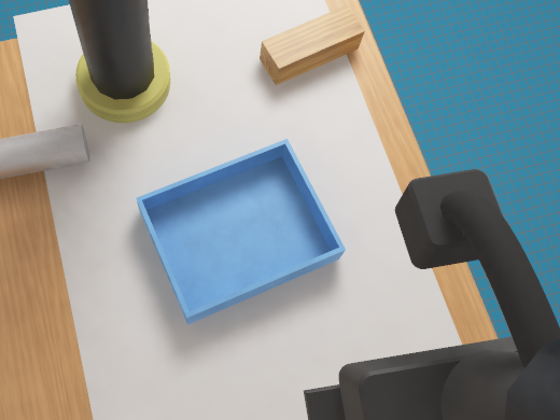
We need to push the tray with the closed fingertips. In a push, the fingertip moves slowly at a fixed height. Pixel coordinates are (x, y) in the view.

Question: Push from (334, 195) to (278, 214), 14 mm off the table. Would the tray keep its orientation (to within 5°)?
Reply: Yes
